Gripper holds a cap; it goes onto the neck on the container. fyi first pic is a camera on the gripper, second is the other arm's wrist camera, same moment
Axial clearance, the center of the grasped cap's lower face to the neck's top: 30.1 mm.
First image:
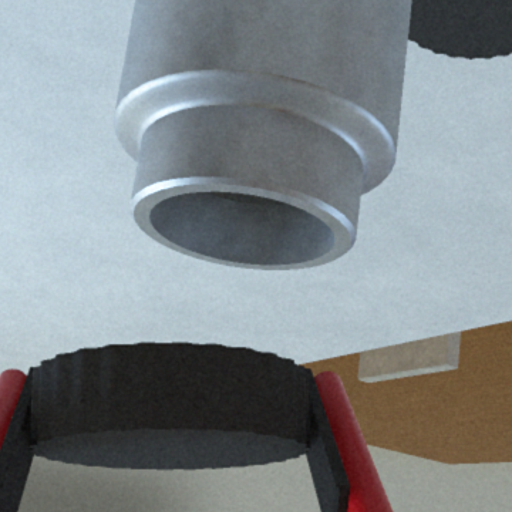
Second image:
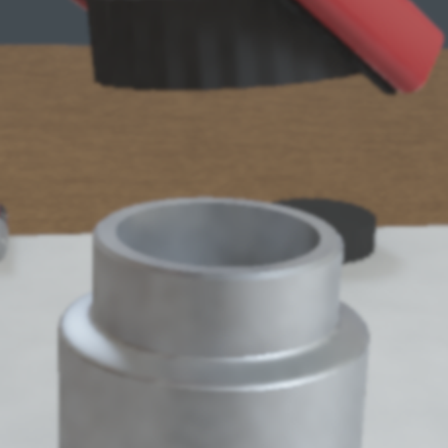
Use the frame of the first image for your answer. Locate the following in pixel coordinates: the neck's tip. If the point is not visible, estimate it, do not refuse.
(241, 231)

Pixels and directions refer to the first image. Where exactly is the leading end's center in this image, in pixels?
(171, 378)

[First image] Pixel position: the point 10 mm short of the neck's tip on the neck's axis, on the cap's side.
(234, 282)

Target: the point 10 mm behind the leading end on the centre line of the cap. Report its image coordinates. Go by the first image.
(171, 434)

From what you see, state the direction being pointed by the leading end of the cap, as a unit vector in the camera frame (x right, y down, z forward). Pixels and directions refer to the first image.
[-0.01, -0.97, 0.25]

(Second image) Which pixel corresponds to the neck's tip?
(218, 232)

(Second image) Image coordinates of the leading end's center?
(246, 69)

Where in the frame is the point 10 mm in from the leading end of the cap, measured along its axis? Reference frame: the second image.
(241, 5)

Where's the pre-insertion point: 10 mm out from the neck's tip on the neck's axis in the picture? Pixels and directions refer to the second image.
(220, 176)

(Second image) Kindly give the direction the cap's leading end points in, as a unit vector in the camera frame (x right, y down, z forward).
[0.06, 0.96, 0.26]

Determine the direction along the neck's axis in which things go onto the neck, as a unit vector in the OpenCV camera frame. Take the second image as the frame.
[-0.06, 0.94, 0.35]

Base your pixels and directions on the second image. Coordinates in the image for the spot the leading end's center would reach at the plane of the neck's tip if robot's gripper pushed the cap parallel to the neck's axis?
(239, 249)

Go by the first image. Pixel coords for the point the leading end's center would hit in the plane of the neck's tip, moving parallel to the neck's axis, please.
(196, 219)

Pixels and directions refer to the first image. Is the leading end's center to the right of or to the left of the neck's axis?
left

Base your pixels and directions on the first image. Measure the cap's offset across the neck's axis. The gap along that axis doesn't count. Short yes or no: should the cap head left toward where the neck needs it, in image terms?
No

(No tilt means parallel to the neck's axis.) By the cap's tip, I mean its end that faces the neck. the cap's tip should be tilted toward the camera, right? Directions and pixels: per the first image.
yes

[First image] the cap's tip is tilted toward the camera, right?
no

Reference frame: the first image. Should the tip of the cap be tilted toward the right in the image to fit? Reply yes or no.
yes

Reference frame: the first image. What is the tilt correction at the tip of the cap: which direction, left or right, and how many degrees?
Right, 8°

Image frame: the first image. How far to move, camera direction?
2.6 mm away from the camera.

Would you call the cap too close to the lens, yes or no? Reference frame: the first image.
Yes

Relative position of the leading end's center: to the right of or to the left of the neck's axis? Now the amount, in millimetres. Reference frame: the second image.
right, 3.5 mm

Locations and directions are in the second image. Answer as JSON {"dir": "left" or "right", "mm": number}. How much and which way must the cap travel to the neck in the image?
{"dir": "left", "mm": 3.5}
